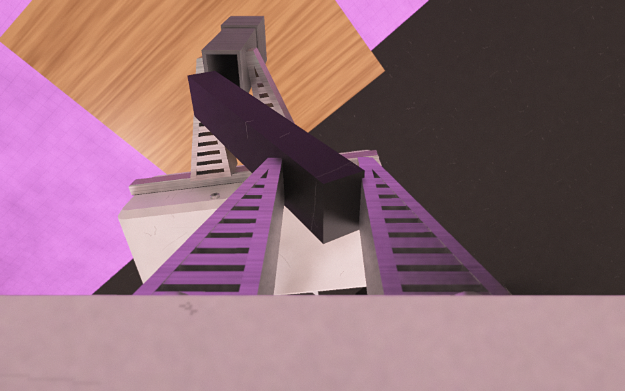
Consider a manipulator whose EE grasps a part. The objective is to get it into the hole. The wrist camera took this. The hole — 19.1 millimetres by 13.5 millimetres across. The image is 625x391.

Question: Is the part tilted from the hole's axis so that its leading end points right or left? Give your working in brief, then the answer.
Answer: Leading end at [204, 93]
50 mm back along its center line: [254, 134]
If it were straight, that would be at [167, 145]
The difference has a component of 82.0 px right
At about 3.08 px/mm, that's 82.0 / 3.08 = 26.6 mm
Its rear end leans asin(26.6 / 50) = 32° that way, so its leading end points left
Answer: Left
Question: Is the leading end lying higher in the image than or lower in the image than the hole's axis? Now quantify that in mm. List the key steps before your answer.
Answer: Leading end at [204, 93], hole at [223, 76]
Gap along the axis ≈ 14.4 mm
Pushed straight in, it lands at [212, 83]
Its miss has a component of 6.7 px toward the bottom of the picture
Scale that way ≈ 2.25 px/mm
Offset = 6.7 / 2.25 = 3.0 mm
Answer: Lower, 3.0 mm
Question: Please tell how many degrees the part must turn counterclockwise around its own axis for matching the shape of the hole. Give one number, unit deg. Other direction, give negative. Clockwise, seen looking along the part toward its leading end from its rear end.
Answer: -1
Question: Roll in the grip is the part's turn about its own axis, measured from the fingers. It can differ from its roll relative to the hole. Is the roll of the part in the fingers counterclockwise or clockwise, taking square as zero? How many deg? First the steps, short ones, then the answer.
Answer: Across its leading end, its midline runs from [190, 96] to [217, 91]
Square in the fingers, that would run from [190, 96] to [217, 91]
So it's rolled about 0°
Answer: 0 deg
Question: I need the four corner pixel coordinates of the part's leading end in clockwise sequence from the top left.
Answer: [187, 75], [214, 70], [220, 110], [194, 116]
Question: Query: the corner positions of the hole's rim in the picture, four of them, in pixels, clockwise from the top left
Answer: [205, 54], [236, 54], [241, 97], [211, 97]
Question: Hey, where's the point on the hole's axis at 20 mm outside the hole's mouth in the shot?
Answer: [214, 91]
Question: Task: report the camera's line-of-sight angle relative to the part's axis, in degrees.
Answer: 24 deg
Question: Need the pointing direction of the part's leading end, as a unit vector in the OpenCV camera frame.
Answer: [-0.52, -0.45, 0.73]
